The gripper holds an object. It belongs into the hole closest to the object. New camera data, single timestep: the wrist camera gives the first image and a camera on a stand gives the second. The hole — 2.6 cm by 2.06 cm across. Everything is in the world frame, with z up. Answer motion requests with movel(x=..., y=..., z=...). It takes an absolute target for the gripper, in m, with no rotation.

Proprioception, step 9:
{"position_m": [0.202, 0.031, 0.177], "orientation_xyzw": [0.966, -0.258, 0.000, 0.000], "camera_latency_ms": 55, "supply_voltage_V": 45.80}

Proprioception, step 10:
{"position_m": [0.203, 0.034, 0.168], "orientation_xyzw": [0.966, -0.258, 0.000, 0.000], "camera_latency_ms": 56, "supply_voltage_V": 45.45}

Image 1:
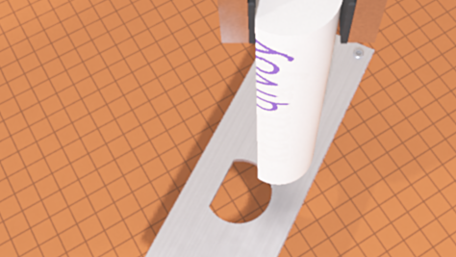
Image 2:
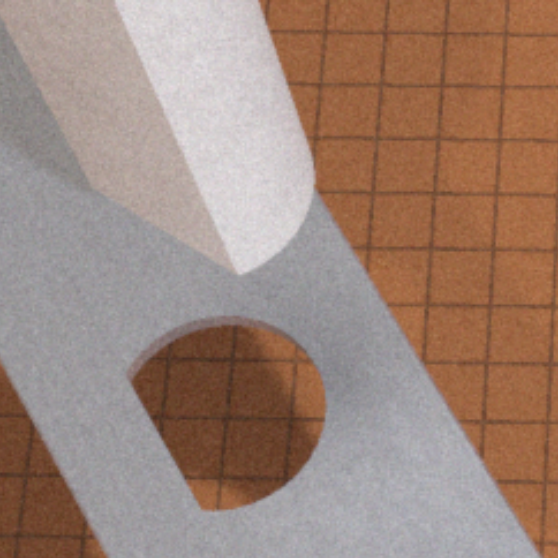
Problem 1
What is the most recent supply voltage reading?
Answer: 45.45 V

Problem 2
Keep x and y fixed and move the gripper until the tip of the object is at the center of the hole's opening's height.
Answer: movel(x=0.203, y=0.034, z=0.140)

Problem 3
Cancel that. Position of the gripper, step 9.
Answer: [0.202, 0.031, 0.177]
